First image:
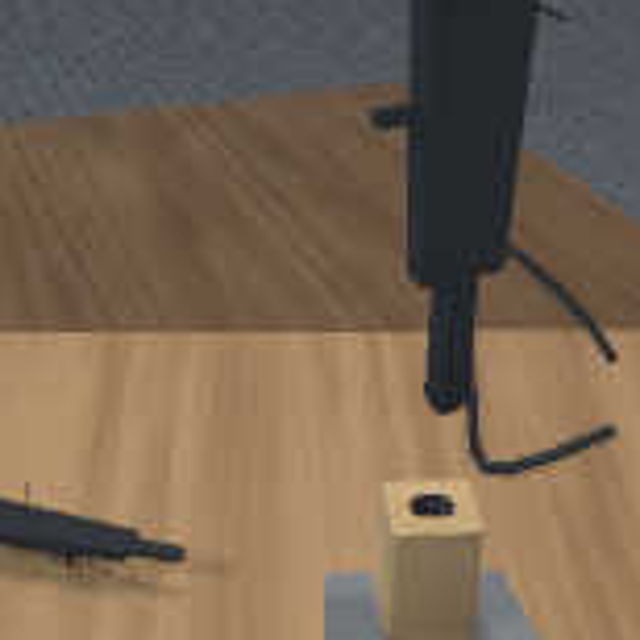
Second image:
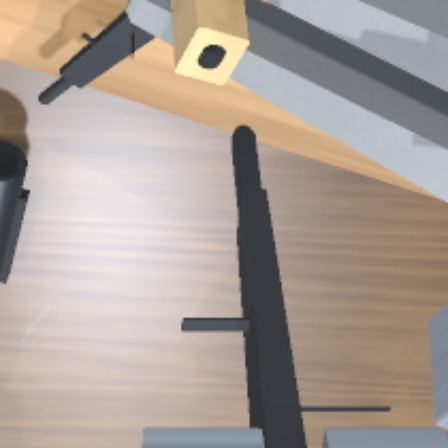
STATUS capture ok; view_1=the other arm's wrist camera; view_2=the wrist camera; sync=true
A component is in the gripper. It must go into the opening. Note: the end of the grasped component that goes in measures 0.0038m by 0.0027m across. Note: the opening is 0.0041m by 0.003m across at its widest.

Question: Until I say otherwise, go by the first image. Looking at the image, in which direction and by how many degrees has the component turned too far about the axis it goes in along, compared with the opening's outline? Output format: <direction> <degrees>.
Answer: counterclockwise 19.9
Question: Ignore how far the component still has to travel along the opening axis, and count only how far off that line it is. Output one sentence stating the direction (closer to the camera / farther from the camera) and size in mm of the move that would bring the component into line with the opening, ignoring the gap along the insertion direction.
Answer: Move it 3.1 mm farther from the camera.
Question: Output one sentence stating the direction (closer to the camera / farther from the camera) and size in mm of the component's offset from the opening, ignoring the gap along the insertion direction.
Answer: The component is 3.1 mm closer to the camera.
